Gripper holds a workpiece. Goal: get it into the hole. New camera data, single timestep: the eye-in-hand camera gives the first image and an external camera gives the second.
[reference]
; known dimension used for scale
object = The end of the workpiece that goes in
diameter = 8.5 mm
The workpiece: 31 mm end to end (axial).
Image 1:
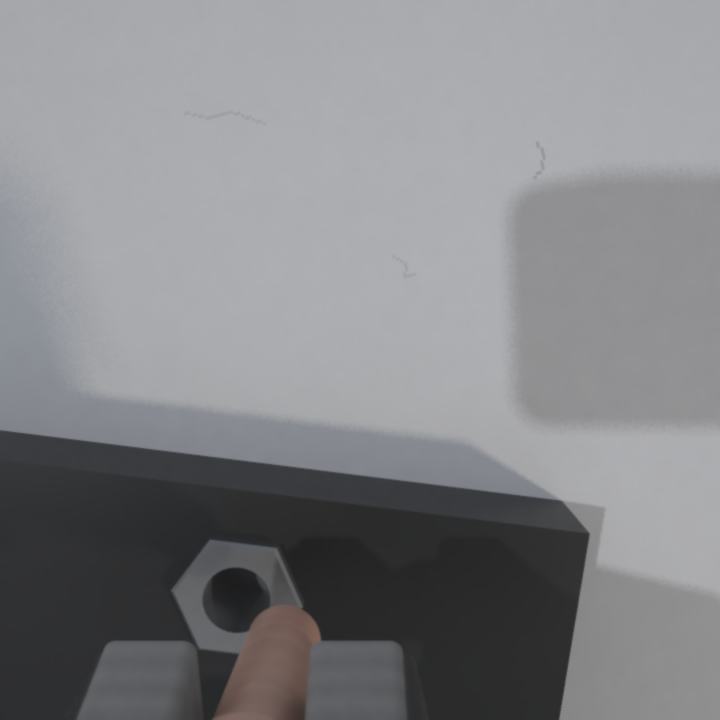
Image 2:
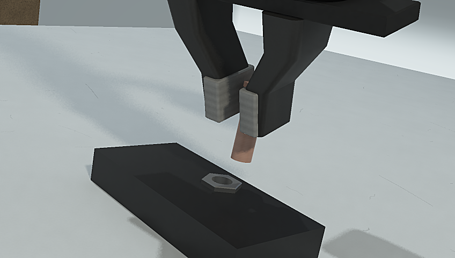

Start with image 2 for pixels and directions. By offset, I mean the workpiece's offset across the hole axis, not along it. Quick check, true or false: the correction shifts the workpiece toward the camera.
False
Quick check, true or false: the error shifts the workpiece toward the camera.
True
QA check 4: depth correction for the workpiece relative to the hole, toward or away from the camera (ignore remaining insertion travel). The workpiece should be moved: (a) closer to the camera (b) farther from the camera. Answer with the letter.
b
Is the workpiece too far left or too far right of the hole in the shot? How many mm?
Right, 5.9 mm
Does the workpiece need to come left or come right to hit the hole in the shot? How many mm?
Left, 5.9 mm
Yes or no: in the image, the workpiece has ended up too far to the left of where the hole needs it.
No
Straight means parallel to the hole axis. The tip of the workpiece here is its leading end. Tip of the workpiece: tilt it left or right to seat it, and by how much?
Right by 2.0°
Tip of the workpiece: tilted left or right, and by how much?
Left by 2.0°
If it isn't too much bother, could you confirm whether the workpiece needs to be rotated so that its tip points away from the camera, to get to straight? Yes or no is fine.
Yes
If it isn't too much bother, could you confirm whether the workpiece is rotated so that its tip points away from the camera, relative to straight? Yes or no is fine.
No
